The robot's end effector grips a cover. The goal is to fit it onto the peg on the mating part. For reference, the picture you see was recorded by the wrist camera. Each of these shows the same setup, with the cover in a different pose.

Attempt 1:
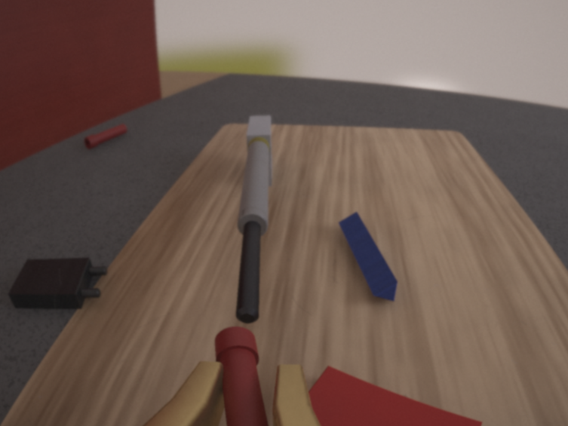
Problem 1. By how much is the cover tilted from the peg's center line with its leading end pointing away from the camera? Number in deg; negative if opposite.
6.5
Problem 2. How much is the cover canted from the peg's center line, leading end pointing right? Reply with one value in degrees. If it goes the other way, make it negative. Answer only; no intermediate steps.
-7.6
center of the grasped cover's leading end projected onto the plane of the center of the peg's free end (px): (236, 319)

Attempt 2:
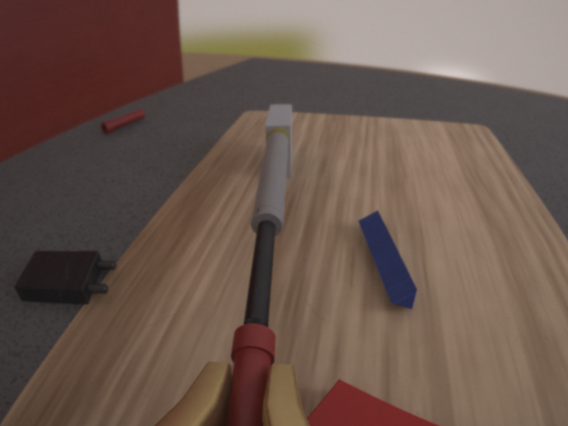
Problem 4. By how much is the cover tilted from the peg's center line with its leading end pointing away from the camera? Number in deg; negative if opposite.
0.0
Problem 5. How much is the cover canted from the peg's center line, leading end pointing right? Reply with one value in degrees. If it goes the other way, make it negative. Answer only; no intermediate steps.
0.0
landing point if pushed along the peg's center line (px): (255, 329)

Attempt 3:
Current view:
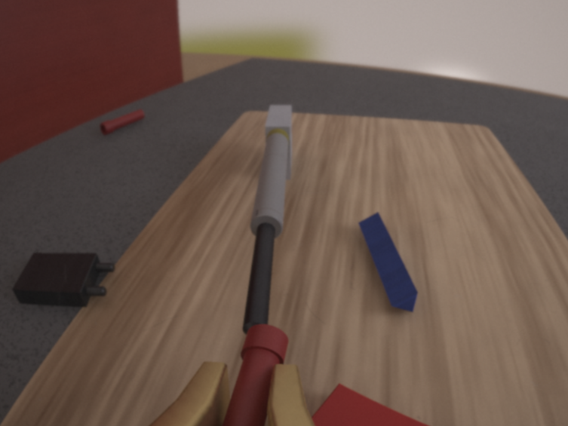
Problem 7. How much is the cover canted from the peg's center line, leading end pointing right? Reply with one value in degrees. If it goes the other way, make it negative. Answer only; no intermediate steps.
8.8
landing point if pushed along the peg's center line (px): (268, 334)

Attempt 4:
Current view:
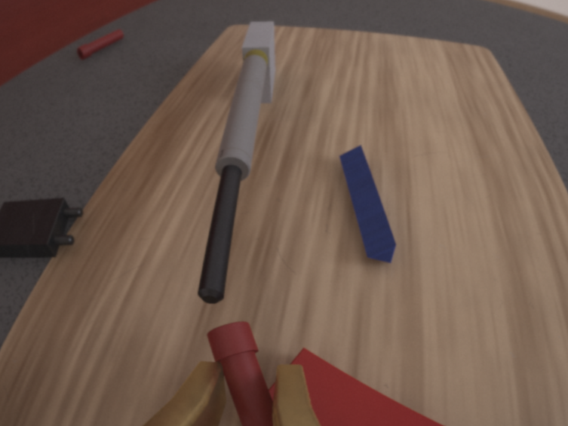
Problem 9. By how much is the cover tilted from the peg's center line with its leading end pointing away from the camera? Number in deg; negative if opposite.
-10.3
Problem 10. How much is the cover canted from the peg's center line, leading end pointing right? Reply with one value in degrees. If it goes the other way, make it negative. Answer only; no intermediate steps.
-23.0
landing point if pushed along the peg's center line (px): (229, 309)

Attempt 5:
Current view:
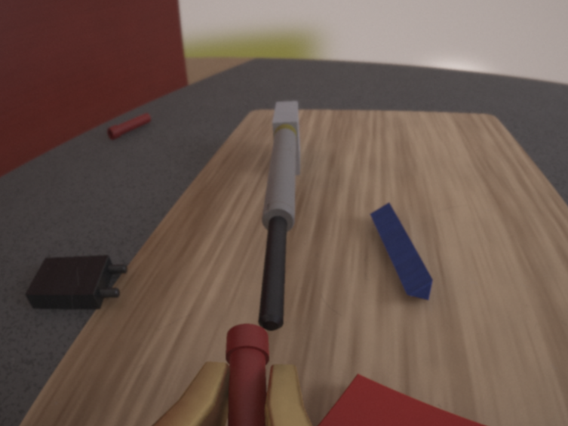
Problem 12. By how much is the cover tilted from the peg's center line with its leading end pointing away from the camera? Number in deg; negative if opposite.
0.8
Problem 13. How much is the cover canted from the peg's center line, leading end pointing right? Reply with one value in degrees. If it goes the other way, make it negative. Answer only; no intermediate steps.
-4.9
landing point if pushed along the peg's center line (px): (248, 330)
